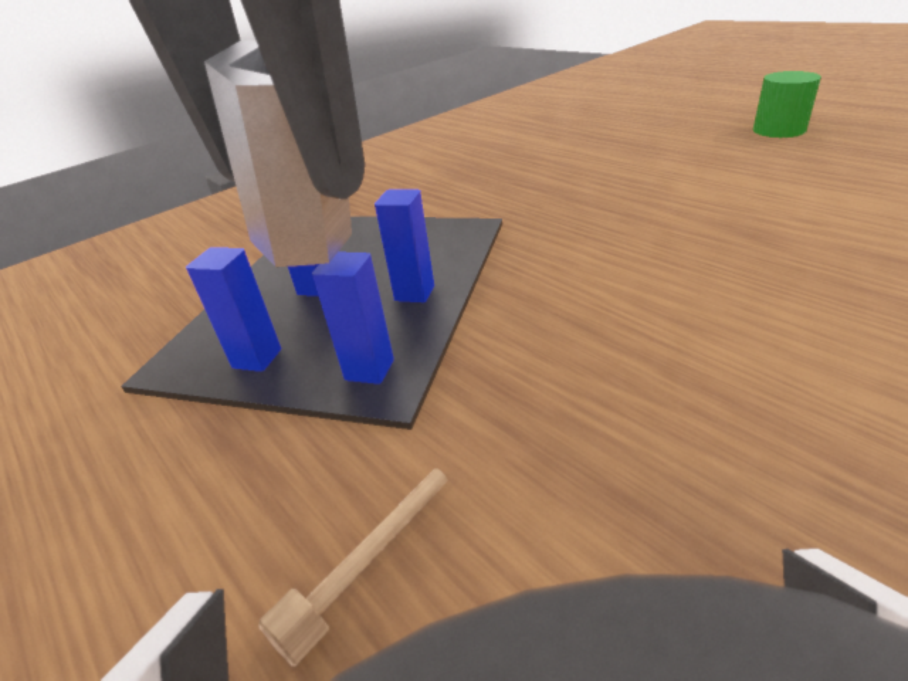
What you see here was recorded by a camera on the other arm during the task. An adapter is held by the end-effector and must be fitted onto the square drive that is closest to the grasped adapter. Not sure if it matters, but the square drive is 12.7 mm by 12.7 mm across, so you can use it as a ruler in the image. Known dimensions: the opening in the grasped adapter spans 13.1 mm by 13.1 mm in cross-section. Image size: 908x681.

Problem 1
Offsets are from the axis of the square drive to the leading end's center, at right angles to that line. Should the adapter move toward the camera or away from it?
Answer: toward
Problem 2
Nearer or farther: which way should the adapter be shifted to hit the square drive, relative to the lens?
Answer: Nearer
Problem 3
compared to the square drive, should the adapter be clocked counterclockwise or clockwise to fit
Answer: counterclockwise
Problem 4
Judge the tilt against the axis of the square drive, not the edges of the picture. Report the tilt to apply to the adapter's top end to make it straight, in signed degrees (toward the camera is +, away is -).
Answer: -13°
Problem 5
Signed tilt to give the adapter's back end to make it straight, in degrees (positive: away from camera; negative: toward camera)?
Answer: +13°
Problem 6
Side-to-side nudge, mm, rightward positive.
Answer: 8.5 mm
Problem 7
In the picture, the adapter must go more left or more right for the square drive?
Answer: More right
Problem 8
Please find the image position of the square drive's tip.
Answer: (341, 263)
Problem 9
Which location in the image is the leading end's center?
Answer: (302, 238)
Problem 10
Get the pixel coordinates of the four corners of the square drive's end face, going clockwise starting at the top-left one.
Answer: (331, 251), (371, 253), (353, 276), (310, 274)
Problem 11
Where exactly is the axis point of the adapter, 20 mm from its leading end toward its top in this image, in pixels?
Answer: (290, 172)
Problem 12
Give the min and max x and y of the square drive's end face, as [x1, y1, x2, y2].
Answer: [310, 251, 371, 276]
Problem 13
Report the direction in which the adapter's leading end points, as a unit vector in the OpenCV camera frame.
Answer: [-0.07, 0.67, 0.74]
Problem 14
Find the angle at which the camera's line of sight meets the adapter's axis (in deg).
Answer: 53
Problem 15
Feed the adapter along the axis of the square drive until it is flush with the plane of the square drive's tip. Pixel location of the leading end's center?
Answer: (309, 263)
